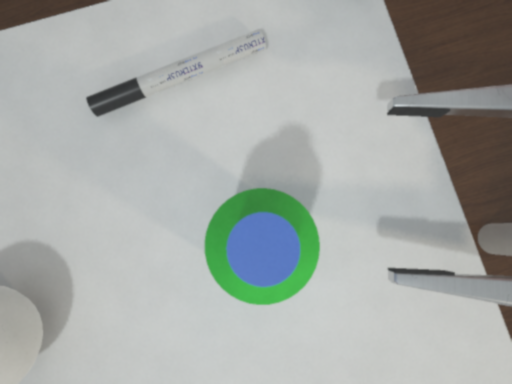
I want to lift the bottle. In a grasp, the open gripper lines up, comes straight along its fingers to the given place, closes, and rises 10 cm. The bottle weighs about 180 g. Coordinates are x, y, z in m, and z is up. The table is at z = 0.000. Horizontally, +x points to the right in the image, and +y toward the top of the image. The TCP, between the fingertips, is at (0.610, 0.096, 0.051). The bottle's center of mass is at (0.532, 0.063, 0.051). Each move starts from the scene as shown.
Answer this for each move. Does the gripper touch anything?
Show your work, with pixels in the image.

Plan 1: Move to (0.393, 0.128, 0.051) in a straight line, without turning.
Path of the gripper's tip: (390, 188) to (36, 137)
Height above the table: 0.051 m to 0.051 m
After 0.051 m, a finger hits the bottle at (307, 257).
Answer: Yes.

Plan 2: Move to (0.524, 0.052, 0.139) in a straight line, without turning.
Path of the gripper's tip: (390, 188) to (241, 288)
Height above the table: 0.051 m to 0.139 m
Nothing is in the way.
Answer: No.

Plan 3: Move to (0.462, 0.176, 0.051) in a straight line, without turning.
Path of the gripper's tip: (390, 188) to (150, 62)
Height above the table: 0.051 m to 0.051 m
After 0.055 m, a finger hits the bottle at (308, 235).
Answer: Yes.
